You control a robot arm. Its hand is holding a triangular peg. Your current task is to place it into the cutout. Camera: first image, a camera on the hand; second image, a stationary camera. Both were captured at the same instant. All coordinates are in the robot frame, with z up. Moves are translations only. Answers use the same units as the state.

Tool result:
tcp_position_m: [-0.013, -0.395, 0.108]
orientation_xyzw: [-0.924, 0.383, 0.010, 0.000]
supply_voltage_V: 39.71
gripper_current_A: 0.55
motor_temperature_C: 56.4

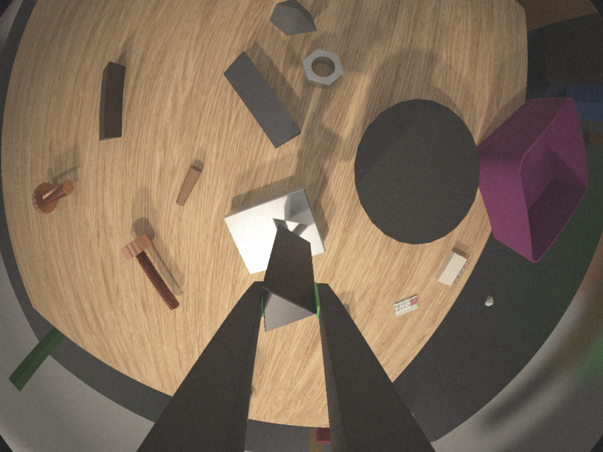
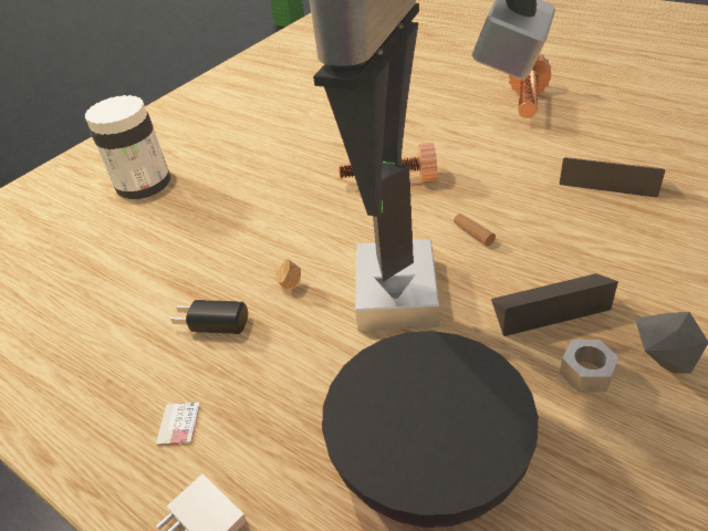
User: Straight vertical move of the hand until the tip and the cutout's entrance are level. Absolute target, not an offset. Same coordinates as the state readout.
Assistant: [-0.013, -0.395, 0.090]
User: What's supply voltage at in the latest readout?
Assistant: 39.71 V
